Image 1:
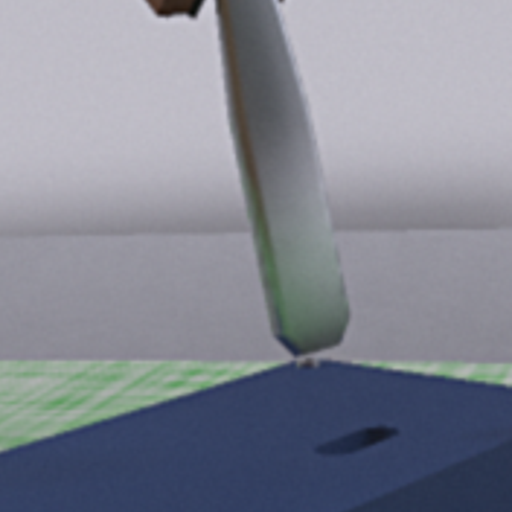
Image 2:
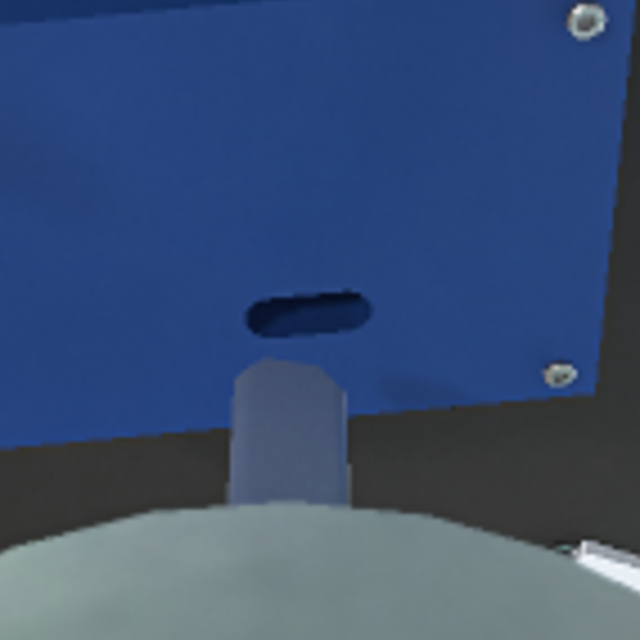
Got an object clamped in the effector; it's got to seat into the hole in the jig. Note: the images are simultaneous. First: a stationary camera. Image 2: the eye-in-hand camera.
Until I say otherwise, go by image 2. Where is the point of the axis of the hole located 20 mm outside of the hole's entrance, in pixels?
(316, 428)
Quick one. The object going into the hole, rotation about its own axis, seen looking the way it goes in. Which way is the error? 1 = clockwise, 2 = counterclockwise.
1
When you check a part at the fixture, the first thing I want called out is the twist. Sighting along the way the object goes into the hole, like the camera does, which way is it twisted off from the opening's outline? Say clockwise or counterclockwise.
clockwise
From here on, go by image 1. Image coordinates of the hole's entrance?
(357, 440)
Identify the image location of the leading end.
(317, 350)
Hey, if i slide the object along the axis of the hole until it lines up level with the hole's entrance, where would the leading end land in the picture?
(322, 440)
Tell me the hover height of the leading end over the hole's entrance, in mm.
14.3
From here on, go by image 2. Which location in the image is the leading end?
(290, 369)
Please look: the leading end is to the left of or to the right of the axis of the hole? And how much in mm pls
2.8 mm left
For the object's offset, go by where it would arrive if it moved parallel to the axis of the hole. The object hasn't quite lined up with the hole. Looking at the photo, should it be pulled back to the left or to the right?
It should be pulled back to the right.
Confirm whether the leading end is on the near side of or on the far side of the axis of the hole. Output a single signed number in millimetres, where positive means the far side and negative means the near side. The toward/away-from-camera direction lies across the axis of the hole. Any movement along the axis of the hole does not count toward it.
-4.8
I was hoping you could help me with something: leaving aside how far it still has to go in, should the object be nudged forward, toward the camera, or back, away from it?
back
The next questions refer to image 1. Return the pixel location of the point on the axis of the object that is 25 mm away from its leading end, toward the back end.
(284, 190)
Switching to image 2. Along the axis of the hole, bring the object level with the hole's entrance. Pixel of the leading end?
(285, 289)
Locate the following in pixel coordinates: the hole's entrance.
(308, 315)
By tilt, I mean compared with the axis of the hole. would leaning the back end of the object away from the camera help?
yes
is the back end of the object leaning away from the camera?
no
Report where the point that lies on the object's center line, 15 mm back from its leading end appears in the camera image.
(289, 449)
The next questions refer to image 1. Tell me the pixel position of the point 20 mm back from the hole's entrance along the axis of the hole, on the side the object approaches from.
(350, 314)
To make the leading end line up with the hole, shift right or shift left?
right
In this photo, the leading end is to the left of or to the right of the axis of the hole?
left
